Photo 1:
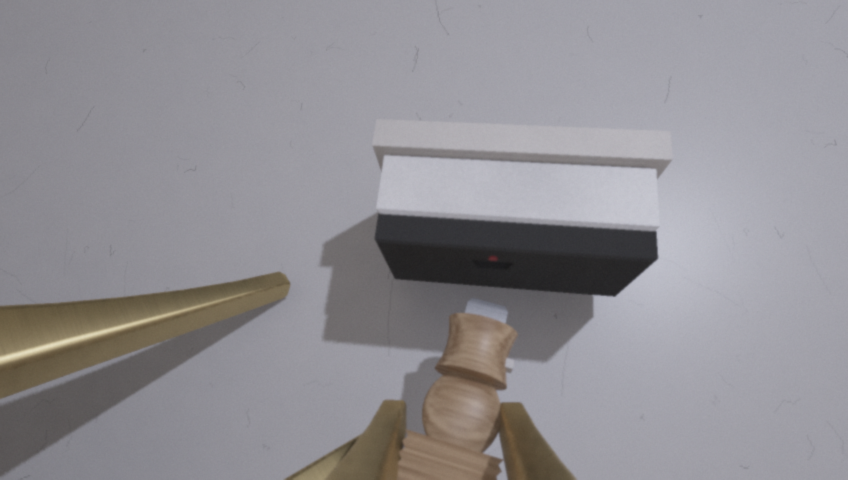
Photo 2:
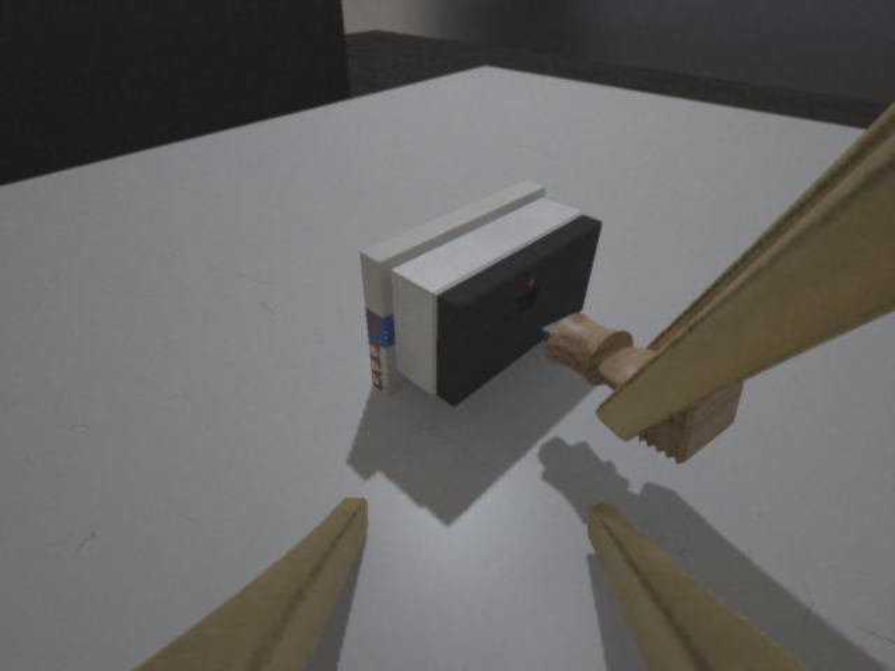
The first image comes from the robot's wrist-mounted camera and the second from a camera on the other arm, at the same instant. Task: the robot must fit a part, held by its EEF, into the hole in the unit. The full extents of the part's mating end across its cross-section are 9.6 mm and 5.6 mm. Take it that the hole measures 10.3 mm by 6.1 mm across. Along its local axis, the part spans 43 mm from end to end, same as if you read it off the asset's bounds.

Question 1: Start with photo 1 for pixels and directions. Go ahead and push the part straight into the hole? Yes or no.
No. Swing the part's back end 9 degrees right and 11 degrees away from the camera, pivoting on its tip. Roll it 2 degrees counterclockwise, as seen from its back end. Move the part 4.5 mm toward the camera. Then slide it straight in.
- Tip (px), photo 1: (487, 305)
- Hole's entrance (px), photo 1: (491, 265)
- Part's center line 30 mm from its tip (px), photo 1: (456, 432)
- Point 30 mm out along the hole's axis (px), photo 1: (483, 396)
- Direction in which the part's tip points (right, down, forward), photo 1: [0.28, -0.83, 0.48]
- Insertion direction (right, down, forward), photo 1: [0.11, -0.93, 0.34]
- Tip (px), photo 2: (552, 331)
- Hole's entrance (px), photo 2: (527, 302)
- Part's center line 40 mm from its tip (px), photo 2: (702, 401)
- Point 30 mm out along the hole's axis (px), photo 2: (633, 355)
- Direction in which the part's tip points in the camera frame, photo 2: [-0.59, -0.36, 0.72]
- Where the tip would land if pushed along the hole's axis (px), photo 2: (524, 316)
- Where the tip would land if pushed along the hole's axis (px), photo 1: (490, 271)

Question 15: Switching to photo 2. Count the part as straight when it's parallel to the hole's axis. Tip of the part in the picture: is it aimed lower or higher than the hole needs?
lower
